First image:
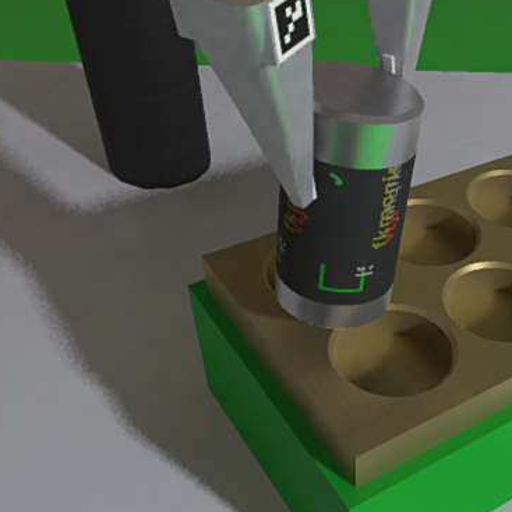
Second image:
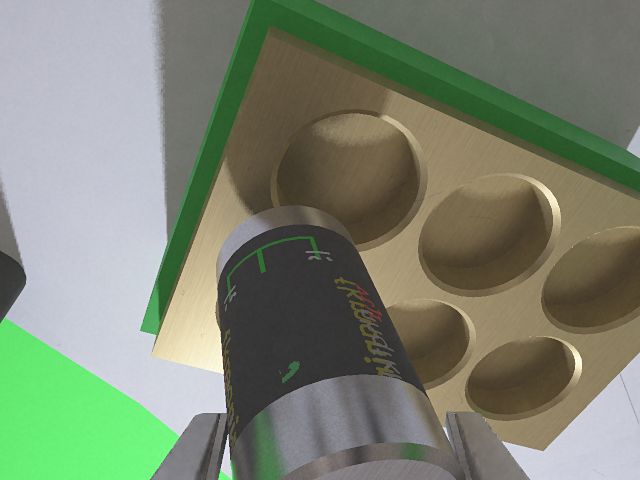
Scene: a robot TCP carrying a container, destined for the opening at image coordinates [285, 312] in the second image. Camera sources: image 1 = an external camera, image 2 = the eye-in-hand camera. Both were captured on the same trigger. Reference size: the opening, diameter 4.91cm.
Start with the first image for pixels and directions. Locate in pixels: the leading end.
(332, 295)
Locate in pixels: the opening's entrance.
(393, 347)
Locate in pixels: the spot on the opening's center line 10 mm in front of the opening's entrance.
(394, 330)
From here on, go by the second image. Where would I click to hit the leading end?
(286, 263)
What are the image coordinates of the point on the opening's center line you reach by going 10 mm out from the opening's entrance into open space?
(286, 330)
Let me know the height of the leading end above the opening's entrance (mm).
11.8 mm
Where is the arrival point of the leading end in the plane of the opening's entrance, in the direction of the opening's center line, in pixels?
(285, 244)
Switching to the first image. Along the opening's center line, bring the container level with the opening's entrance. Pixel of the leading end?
(333, 316)
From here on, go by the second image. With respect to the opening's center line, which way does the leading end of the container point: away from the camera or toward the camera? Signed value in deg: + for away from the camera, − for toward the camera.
-2
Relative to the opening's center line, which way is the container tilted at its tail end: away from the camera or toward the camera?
away
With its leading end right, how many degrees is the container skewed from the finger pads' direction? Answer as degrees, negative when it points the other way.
-13
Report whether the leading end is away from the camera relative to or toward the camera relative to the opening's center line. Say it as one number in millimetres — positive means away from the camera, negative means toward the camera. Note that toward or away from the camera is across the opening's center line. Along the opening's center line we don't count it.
-30.8
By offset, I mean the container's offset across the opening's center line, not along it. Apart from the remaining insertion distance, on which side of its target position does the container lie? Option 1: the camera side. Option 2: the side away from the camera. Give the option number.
1
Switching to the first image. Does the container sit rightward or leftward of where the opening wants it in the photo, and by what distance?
Leftward, 25.2 mm
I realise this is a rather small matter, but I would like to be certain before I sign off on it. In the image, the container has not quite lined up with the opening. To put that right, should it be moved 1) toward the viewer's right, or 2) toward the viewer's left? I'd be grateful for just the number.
1
